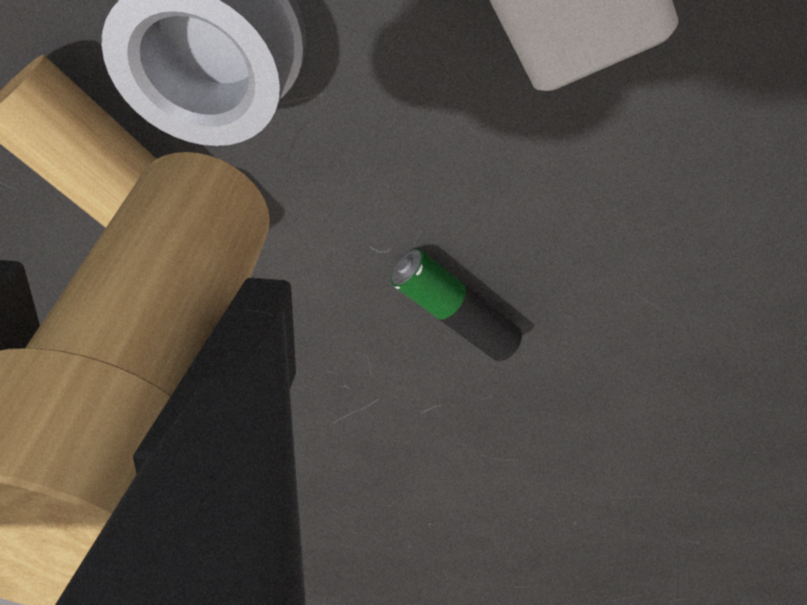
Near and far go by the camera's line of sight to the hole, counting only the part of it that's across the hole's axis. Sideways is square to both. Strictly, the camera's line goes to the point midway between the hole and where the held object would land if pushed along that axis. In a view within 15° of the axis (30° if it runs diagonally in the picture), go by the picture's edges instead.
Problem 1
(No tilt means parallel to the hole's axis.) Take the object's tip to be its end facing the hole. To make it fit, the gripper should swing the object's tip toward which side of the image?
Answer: Left

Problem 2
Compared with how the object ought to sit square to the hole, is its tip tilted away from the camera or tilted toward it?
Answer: Away from the camera

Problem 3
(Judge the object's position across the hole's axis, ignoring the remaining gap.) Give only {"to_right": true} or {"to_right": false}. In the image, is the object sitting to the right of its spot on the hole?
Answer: {"to_right": true}

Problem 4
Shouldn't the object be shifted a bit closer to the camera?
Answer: No
